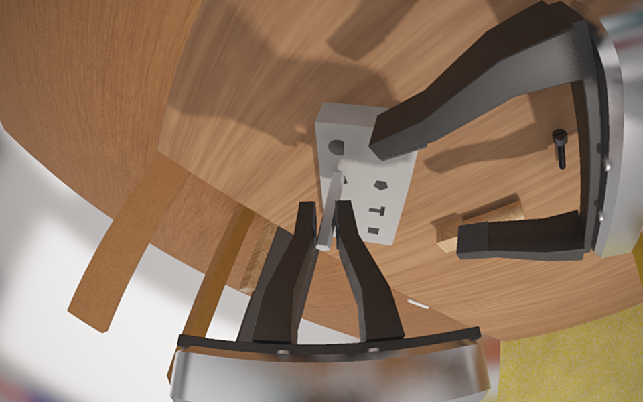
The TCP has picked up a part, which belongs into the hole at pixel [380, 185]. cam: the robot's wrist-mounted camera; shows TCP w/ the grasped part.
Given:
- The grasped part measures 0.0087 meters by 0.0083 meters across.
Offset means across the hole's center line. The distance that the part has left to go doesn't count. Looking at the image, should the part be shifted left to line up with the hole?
No
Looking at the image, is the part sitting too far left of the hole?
Yes
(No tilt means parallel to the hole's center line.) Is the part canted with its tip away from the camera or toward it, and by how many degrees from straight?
Tip toward the camera, 5°
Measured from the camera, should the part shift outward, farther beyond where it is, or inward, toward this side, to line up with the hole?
Outward
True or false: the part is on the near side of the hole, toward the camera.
True
